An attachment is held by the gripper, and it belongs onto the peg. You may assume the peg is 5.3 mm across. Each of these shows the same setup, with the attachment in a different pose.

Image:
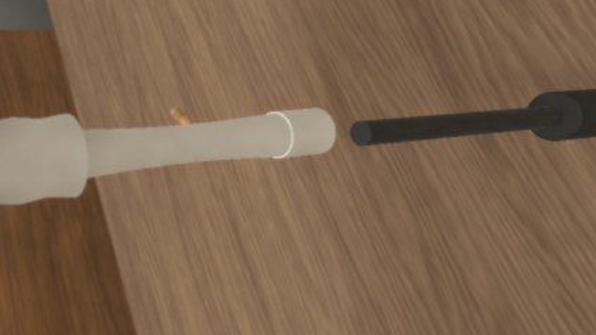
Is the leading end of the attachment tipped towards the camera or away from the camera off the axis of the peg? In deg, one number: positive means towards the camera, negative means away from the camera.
-1

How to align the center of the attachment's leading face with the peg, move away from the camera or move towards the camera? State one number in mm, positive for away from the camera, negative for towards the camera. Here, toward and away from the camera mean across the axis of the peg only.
-4.0

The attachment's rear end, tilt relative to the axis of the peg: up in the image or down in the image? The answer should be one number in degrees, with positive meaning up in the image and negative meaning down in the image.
-1

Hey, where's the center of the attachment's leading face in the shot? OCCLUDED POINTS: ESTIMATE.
x=318, y=130

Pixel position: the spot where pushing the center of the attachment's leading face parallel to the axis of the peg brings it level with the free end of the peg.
x=343, y=128

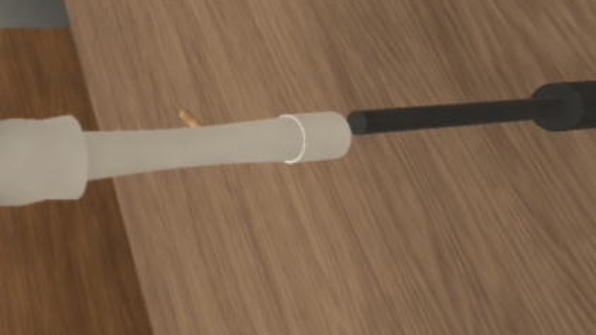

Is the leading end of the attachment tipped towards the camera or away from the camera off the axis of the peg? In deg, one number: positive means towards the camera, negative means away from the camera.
0

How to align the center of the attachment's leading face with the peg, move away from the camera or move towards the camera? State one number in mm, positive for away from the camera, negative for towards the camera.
+2.9

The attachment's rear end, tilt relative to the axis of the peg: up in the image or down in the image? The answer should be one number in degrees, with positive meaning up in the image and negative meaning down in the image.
0

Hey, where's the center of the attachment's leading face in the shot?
x=333, y=134

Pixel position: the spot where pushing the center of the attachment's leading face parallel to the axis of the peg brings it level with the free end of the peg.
x=368, y=131

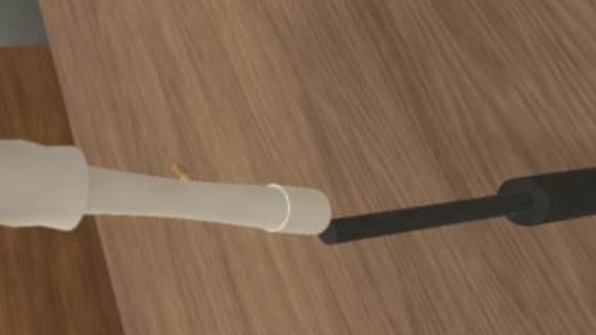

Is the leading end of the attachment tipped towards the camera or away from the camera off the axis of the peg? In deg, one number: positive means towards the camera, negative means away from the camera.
-5

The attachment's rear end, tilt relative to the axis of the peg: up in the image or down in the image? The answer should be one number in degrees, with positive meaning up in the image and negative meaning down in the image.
+10

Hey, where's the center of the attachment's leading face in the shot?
x=313, y=211

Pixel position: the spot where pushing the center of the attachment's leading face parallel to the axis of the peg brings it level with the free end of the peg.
x=324, y=210

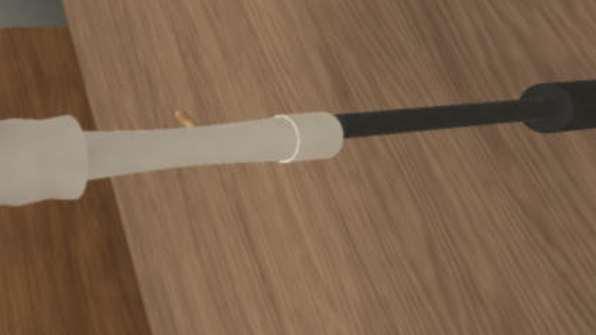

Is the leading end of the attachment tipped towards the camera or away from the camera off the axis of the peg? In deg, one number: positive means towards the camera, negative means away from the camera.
-2

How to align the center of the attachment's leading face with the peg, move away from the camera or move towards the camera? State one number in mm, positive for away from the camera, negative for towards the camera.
-0.2

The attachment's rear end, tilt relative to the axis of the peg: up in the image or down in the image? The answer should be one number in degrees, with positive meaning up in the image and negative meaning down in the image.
0

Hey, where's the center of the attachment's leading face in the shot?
x=325, y=134

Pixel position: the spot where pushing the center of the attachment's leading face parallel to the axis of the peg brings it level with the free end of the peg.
x=336, y=133

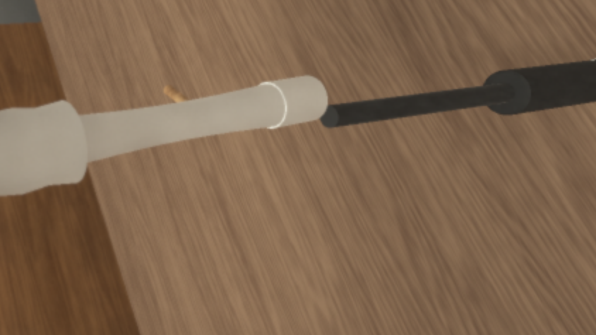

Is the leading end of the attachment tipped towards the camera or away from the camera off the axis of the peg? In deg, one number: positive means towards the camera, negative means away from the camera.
-1

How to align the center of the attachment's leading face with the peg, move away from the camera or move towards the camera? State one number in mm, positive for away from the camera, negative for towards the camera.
+6.6

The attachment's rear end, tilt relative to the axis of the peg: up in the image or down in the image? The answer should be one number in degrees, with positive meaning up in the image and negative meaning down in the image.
-3

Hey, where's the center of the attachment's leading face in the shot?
x=309, y=97

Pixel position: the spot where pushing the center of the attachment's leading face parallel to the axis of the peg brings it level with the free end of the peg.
x=349, y=93

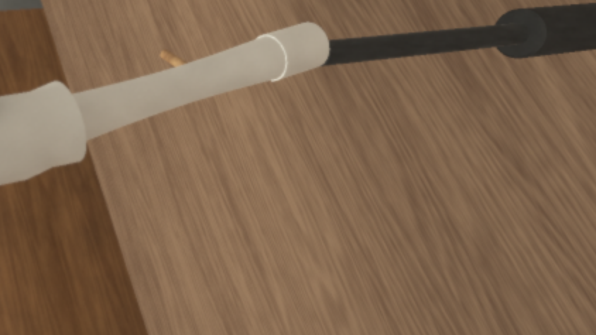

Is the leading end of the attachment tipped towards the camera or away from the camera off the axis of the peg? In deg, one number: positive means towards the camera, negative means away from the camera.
-1

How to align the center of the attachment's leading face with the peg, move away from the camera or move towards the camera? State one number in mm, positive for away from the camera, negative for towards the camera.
-0.2

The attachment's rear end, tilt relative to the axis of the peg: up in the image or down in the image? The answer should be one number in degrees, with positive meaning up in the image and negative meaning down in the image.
-9

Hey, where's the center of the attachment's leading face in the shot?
x=311, y=44

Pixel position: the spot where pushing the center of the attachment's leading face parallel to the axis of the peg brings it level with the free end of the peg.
x=318, y=43

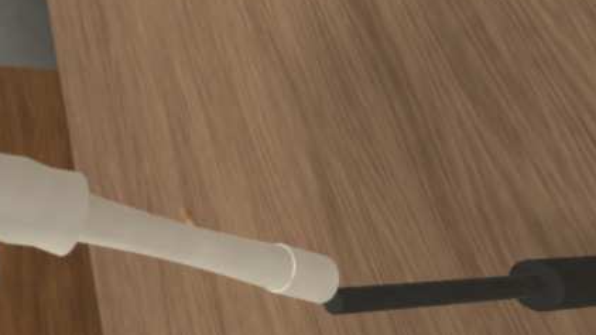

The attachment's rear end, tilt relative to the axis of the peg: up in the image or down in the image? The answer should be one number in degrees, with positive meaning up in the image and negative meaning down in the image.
+14

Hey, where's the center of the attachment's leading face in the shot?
x=320, y=279

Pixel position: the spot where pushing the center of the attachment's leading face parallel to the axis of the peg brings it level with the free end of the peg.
x=331, y=278
